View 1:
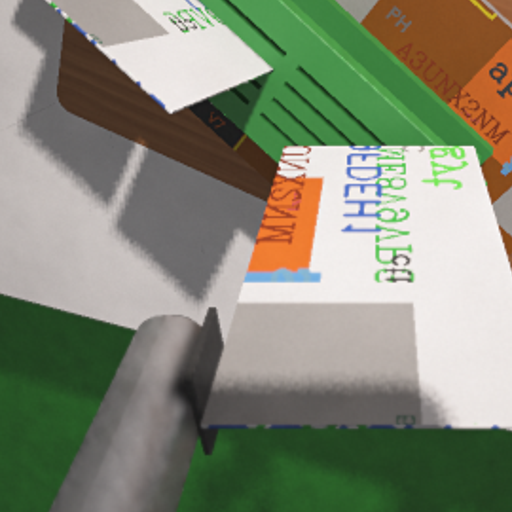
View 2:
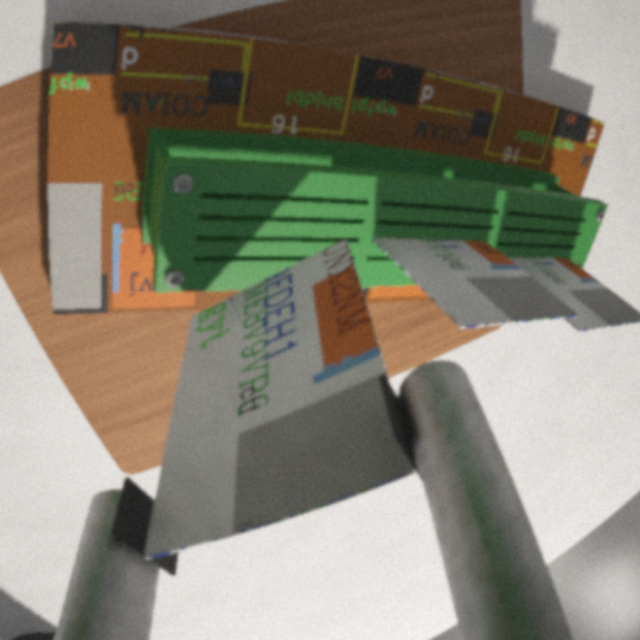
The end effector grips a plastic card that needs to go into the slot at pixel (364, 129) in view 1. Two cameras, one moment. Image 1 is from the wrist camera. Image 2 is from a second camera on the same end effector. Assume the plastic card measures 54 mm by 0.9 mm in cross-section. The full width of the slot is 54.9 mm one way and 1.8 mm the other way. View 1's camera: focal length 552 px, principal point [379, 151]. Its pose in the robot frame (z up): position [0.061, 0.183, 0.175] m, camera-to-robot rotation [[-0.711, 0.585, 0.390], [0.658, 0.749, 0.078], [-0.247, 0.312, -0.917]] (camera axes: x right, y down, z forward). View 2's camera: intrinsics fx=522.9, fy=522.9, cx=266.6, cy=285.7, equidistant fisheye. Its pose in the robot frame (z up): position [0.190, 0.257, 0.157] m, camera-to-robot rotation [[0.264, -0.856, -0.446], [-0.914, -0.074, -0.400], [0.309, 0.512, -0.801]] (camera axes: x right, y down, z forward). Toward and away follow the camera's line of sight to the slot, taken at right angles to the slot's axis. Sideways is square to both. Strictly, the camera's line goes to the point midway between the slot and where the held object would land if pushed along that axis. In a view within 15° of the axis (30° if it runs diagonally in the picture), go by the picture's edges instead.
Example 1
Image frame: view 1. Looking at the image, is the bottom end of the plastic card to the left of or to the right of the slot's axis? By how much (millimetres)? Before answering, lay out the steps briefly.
Leading end at [379, 146], slot at [364, 129]
Gap along the axis ≈ 8.5 mm
Pushed straight in, it lands at [386, 138]
Its miss has a component of 21.5 px right
Scale that way ≈ 3.22 px/mm
Offset = 21.5 / 3.22 = 6.7 mm
Final answer: Right, 6.7 mm

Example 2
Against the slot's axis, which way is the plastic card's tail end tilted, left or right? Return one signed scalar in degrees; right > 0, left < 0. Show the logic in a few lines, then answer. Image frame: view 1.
Leading end at [379, 146]
50 mm back along its center line: [379, 265]
If it were straight, that would be at [318, 221]
The difference has a component of 56.8 px right
At about 4.69 px/mm, that's 56.8 / 4.69 = 12.1 mm
Its tail end leans asin(12.1 / 50) = 14° that way, so its leading end points left
Final answer: +14

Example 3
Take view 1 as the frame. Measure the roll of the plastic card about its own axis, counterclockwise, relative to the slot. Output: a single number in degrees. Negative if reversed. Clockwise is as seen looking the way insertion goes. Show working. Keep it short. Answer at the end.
Across its leading end, its midline runs from [289, 146] to [468, 146]
Matched to the slot, that would run from [306, 94] to [445, 193]
So it's rolled about 39° counterclockwise
Final answer: +39

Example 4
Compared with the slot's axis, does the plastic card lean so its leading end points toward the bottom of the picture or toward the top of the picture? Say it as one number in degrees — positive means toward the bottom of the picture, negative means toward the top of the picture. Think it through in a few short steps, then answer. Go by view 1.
Leading end at [379, 146]
50 mm back along its center line: [379, 265]
If it were straight, that would be at [318, 221]
The difference has a component of 42.7 px toward the bottom of the picture
At about 4.35 px/mm, that's 42.7 / 4.35 = 9.8 mm
Its tail end leans asin(9.8 / 50) = 11° that way, so its leading end points toward the top of the picture
Final answer: -11

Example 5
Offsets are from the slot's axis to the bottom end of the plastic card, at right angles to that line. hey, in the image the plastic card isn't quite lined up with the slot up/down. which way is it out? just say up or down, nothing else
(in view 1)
down

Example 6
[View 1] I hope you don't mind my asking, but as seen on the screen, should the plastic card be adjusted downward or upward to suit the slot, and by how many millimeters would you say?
Upward, 2.3 mm
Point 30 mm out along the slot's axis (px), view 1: [332, 161]
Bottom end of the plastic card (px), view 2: [266, 279]
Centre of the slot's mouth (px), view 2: [278, 258]
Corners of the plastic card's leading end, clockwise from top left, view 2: [195, 313], [341, 240], [343, 242], [197, 315]
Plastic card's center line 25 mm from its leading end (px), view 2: [266, 326]
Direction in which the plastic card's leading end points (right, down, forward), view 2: [0.00, -0.50, 0.86]
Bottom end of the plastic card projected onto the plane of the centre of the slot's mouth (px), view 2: [258, 265]

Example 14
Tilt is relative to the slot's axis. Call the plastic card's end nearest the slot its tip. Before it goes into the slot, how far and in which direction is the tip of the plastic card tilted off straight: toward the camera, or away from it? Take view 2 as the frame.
11° away from the camera

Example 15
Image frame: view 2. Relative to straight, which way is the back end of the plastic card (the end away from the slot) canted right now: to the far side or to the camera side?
Camera side
